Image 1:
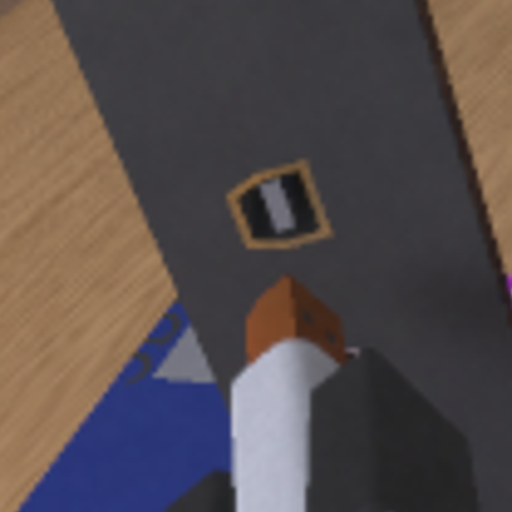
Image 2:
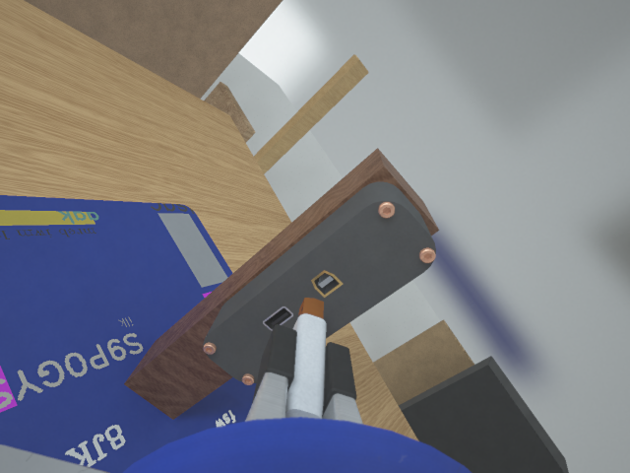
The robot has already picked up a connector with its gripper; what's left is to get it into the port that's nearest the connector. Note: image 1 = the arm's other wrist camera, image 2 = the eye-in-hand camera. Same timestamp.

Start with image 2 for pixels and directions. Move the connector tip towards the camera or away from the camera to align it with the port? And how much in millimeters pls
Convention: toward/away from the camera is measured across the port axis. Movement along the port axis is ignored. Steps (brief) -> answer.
Image 2: tip at [311, 306], port at [325, 283]
Image 1: tip at [288, 315], port at [277, 209]
Let g be the gap along the axis, d the offset away from image 2's camera, and s the offset to the right in image 2
s ≈ -4.3 mm
In image 2 it looks 9.2 mm out along the axis: 0.53 g + 0.85 d + 0.02 s = 9.2
In image 1 it looks 0.9 mm across the axis (right is positive): 0.83 d + 0.55 s = 0.9
Solving: g = 11.2 mm, d = 3.9 mm
So: 3.9 mm towards
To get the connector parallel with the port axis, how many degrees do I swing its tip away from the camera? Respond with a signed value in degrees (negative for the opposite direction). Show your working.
Tip at [311, 306]
30 mm back along its center line: [305, 368]
If it were straight, that would be at [301, 364]
The difference has a component of 2.4 px away from the camera
At about 2.49 px/mm, that's 2.4 / 2.49 = 1.0 mm
Its tail end leans asin(1.0 / 30) = 2° that way, so its tip points towards the camera
So: 2
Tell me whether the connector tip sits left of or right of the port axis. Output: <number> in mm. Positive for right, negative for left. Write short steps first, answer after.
Tip at [311, 306], port at [325, 283]
Gap along the axis ≈ 11.2 mm
Pushed straight in, it lands at [313, 289]
Its miss has a component of 10.7 px left
Scale that way ≈ 2.48 px/mm
Offset = 10.7 / 2.48 = 4.3 mm
So: -4.3
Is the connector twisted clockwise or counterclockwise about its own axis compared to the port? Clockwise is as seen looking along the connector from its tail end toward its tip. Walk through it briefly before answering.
Across its tip, its midline runs from [302, 302] to [320, 309]
Matched to the port, that would run from [304, 300] to [317, 311]
So it's rolled about 26° counterclockwise
So: Counterclockwise
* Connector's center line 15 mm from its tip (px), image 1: [300, 412]
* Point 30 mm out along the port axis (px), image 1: [282, 394]
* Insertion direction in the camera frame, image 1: [-0.06, -0.44, 0.90]
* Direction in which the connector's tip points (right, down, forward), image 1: [-0.11, -0.42, 0.90]
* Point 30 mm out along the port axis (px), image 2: [319, 332]
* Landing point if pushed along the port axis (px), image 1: [286, 253]
